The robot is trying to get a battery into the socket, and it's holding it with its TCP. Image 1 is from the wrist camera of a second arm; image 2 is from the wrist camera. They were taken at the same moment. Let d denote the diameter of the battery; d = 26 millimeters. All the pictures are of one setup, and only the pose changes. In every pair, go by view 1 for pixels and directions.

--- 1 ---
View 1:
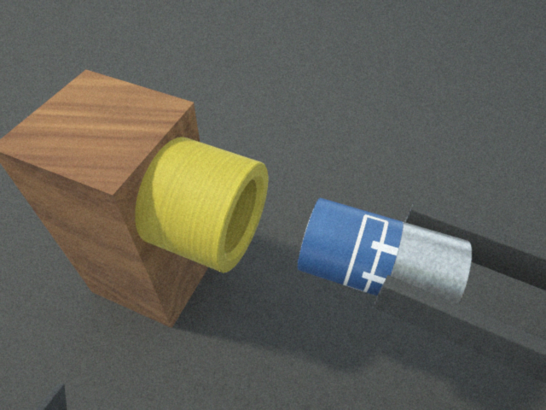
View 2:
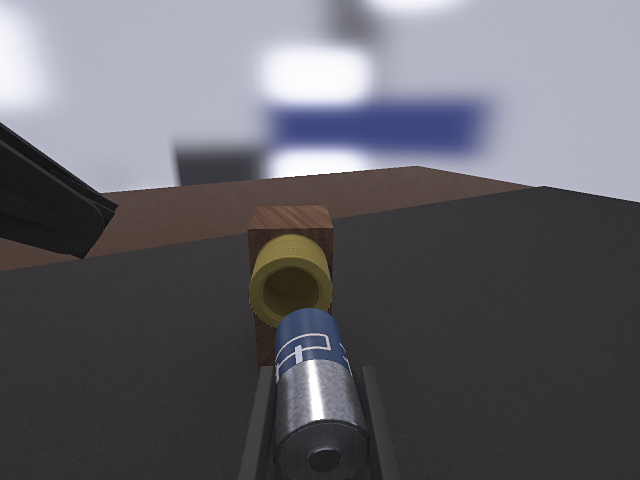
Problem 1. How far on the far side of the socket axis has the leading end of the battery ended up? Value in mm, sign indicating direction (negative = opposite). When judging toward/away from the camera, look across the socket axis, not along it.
9
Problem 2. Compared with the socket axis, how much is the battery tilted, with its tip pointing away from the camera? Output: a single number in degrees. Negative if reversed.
-2
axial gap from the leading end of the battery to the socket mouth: 21 mm

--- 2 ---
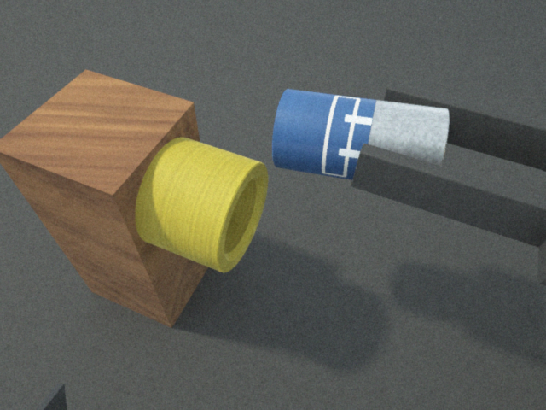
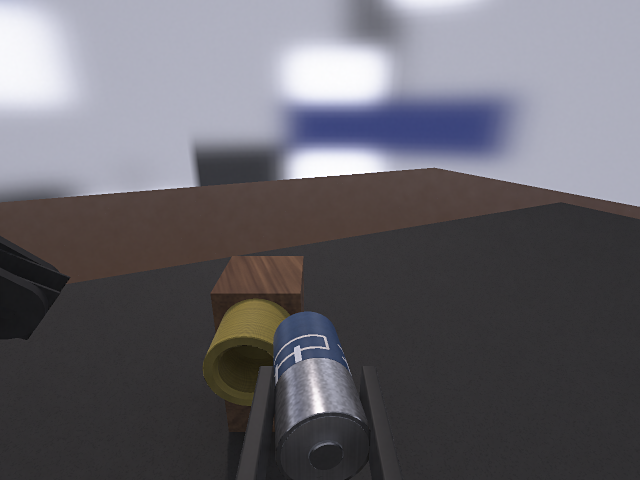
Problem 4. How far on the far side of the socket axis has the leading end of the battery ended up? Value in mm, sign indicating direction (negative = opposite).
1
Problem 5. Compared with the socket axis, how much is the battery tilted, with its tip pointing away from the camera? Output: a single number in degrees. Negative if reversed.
-2
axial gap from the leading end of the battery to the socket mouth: 2 mm
